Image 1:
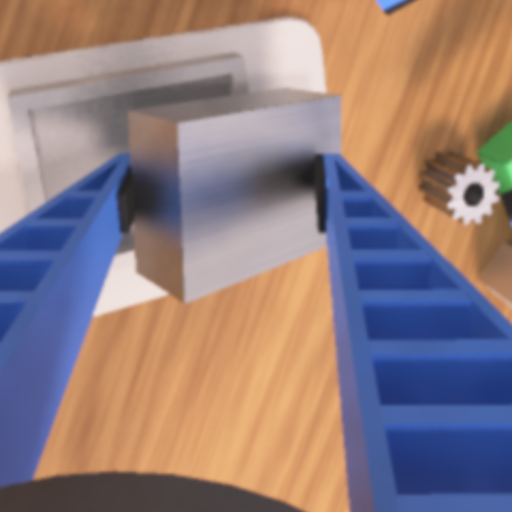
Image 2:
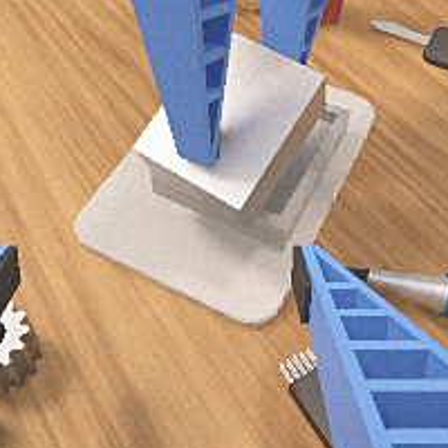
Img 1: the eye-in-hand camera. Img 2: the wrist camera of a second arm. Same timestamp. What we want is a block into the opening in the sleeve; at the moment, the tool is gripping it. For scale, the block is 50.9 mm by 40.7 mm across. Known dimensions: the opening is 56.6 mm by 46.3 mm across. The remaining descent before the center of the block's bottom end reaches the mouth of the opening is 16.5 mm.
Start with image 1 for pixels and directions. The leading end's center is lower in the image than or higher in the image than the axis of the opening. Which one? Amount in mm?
2.1 mm higher

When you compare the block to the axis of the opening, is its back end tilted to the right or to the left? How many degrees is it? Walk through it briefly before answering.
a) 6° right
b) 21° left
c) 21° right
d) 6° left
Leading end at [217, 171]
20 mm back along its center line: [264, 187]
If it were straight, that would be at [237, 195]
The difference has a component of 28.8 px to the right
At about 3.94 px/mm, that's 28.8 / 3.94 = 7.3 mm
Its back end leans asin(7.3 / 20) = 21° that way, so its leading end points to the left
So: c

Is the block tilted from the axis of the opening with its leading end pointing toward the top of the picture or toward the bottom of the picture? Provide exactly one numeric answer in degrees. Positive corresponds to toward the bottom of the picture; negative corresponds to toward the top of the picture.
2

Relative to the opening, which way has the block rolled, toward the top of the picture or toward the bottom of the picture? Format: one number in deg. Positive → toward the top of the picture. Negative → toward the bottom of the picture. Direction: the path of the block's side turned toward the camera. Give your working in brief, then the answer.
Across its leading end, its midline runs from [215, 97] to [219, 243]
Matched to the opening, that would run from [207, 99] to [227, 240]
So it's rolled about 7° toward the top of the picture
So: 7
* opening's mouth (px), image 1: [148, 168]
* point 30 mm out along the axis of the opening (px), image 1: [165, 203]
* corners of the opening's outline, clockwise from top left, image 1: [27, 110], [232, 73], [252, 219], [59, 270]
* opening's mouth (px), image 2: [255, 139]
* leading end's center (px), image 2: [238, 139]
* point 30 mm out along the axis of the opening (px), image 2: [260, 82]
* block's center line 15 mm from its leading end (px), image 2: [232, 121]
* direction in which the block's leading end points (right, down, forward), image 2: [0.16, 0.36, 0.92]
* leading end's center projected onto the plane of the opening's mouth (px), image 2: [237, 168]
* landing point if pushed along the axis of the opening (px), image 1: [203, 155]
